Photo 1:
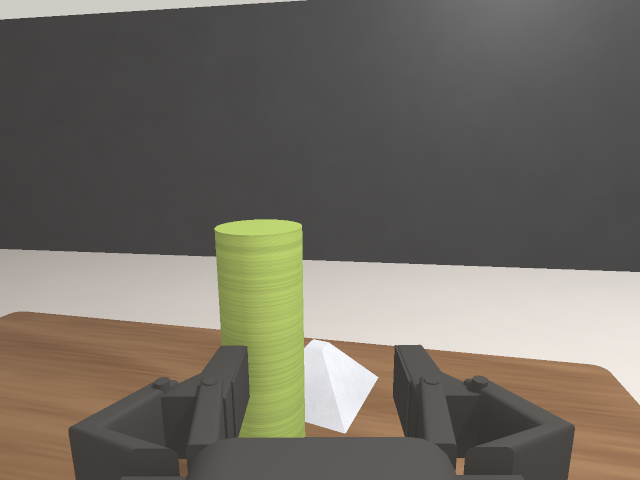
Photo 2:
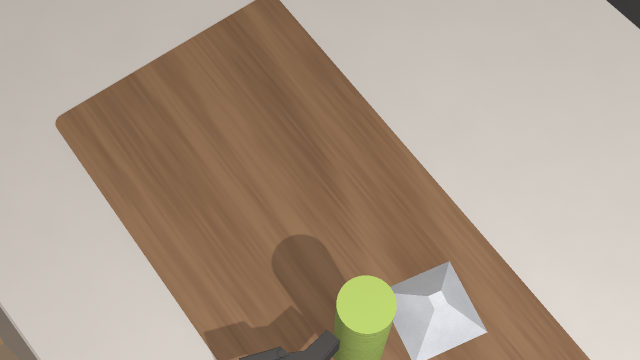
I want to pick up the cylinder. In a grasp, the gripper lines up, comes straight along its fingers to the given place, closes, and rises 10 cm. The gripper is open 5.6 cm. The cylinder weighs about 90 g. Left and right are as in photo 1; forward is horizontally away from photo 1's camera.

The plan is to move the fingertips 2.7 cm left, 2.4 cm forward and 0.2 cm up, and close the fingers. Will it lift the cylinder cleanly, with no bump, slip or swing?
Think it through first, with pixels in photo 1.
Open fingertips: [196, 338] and [322, 338]
Their height above the table: 5.6 cm
Way in: clear.
The fingers overlap it by 2.5 cm from their tips.
Width at the pads: 3.4 cm
Once gripped, the pads press on it head-on.
Weight: about 90 g
Center of mass: [263, 350]
The pads can hold that.
Answer: Yes
